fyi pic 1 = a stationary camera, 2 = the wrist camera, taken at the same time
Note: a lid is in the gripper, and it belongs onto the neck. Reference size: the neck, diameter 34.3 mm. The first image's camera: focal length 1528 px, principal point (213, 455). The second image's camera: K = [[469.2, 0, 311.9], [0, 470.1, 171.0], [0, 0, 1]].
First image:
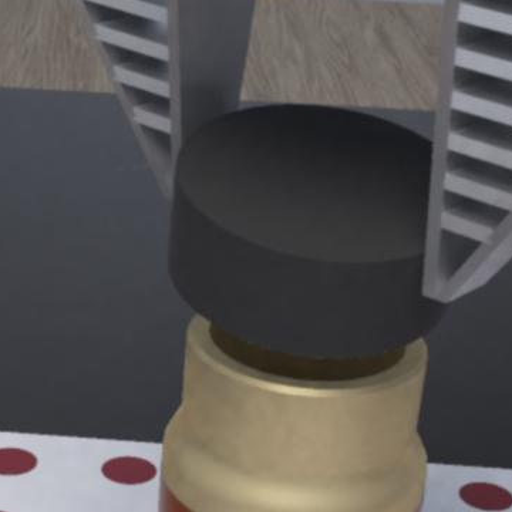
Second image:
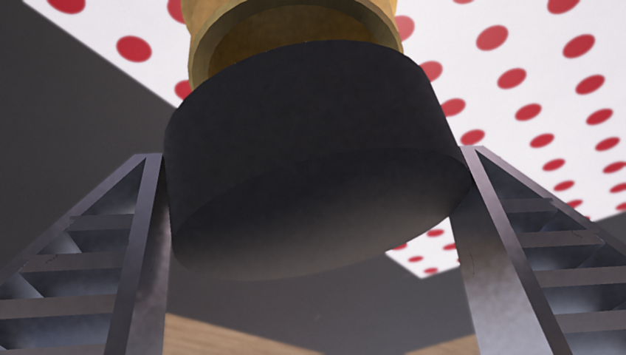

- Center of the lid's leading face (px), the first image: (309, 271)
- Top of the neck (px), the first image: (307, 335)
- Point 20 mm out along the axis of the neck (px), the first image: (322, 202)
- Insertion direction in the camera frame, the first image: [-0.07, 0.86, 0.50]
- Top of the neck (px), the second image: (298, 82)
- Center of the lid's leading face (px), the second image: (302, 136)
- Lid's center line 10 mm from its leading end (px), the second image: (317, 196)
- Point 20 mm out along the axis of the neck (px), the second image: (307, 185)
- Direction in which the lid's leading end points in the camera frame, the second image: [-0.22, -0.86, 0.46]
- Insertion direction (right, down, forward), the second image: [-0.08, -0.80, 0.59]
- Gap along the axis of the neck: 10.2 mm
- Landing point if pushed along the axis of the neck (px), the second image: (297, 88)
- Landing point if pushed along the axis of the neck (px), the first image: (302, 338)

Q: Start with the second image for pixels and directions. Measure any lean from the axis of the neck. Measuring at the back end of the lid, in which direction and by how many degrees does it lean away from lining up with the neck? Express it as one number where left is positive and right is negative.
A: -8°

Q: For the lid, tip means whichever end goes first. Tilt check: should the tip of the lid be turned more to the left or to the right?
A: right

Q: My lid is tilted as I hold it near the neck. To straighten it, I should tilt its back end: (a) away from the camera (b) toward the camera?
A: b

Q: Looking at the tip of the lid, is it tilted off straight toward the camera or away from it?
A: Toward

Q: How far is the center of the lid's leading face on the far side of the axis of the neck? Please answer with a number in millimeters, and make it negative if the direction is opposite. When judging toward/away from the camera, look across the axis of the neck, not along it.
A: 1.3

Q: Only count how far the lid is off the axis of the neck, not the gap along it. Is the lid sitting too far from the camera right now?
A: Yes

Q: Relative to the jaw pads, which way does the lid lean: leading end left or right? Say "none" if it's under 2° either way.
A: Left

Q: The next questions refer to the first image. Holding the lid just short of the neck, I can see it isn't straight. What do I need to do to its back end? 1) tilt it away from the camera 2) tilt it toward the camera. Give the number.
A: 1
